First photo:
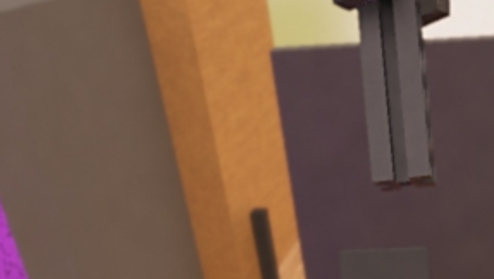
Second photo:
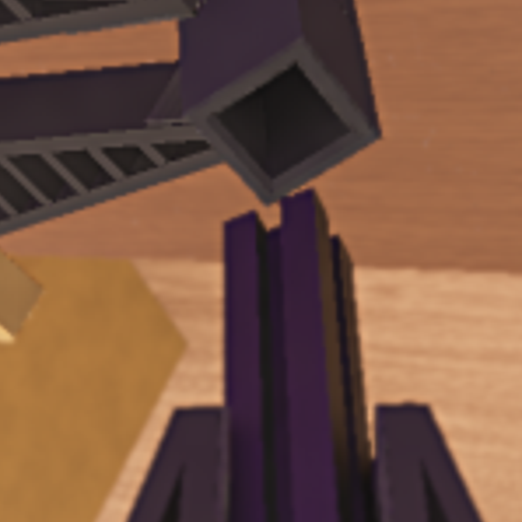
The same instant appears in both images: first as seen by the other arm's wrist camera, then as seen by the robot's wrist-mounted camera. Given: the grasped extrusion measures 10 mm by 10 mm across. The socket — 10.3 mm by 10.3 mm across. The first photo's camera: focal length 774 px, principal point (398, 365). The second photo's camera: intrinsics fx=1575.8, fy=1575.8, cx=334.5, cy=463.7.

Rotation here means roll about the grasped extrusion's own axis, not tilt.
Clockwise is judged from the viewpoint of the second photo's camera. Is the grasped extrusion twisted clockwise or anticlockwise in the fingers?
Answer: Anticlockwise
